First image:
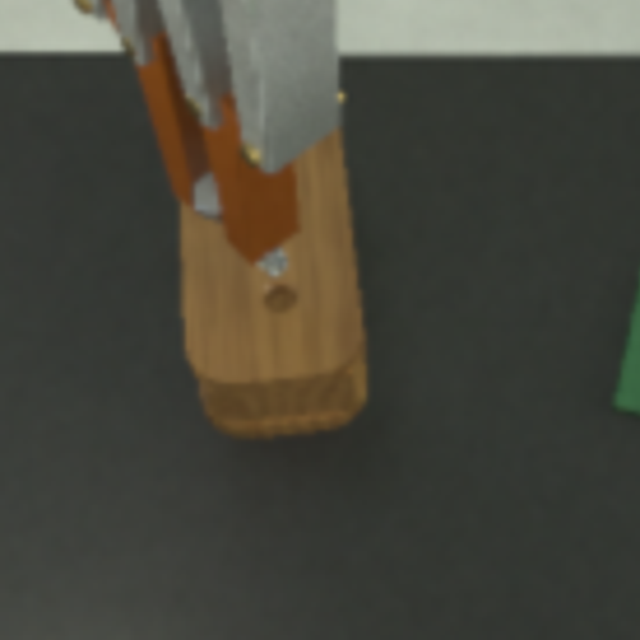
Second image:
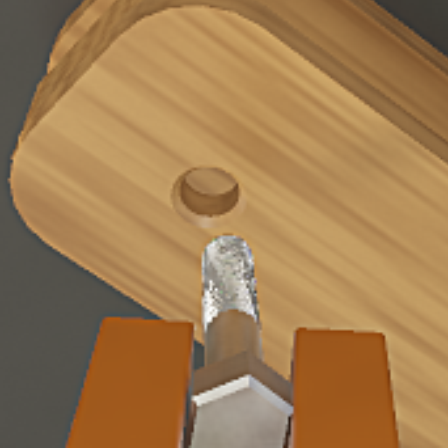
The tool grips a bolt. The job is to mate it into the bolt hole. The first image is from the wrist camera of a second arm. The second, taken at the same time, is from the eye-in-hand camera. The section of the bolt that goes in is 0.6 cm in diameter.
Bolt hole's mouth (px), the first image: (280, 296)
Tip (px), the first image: (276, 264)
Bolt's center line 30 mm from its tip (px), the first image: (225, 204)
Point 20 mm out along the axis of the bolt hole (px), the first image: (271, 247)
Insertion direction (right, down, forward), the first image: [-0.02, 0.51, 0.86]
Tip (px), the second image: (227, 257)
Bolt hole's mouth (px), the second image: (209, 197)
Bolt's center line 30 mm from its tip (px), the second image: (236, 396)
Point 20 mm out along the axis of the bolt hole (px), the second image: (193, 317)
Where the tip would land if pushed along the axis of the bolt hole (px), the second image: (231, 213)
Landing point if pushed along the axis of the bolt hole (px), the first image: (279, 283)

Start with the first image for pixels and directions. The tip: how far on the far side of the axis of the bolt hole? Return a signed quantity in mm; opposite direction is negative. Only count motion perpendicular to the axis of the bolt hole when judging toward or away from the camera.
4

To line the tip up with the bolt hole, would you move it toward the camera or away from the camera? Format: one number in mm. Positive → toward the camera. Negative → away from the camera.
4

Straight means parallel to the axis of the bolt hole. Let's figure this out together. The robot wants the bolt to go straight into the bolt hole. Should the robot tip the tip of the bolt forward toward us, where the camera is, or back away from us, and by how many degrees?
Forward toward us, 5 degrees.

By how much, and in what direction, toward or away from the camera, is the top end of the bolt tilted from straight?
5° toward the camera

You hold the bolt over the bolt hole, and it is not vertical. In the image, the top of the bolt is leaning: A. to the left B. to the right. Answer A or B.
A

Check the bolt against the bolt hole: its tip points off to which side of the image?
Right
